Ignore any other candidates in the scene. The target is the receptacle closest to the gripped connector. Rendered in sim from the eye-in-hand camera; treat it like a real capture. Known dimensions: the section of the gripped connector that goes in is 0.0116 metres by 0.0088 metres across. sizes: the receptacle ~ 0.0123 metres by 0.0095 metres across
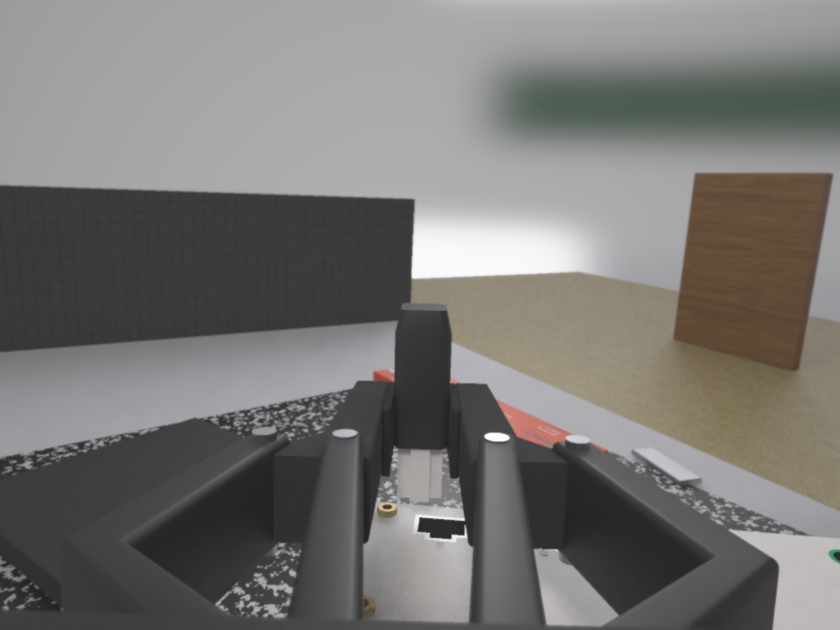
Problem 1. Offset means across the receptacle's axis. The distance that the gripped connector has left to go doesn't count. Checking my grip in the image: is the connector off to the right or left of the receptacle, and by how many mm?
Left, 6 mm
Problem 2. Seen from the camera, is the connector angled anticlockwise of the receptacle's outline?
Yes
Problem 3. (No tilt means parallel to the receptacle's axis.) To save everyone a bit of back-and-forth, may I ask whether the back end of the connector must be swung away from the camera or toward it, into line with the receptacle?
Toward
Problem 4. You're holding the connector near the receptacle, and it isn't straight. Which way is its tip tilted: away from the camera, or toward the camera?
toward
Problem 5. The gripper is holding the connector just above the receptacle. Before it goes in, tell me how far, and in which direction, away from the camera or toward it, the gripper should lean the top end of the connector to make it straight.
1.9 degrees, toward the camera
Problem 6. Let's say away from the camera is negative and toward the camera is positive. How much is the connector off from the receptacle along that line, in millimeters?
-5 mm
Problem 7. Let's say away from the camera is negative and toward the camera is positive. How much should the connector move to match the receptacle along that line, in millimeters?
+5 mm
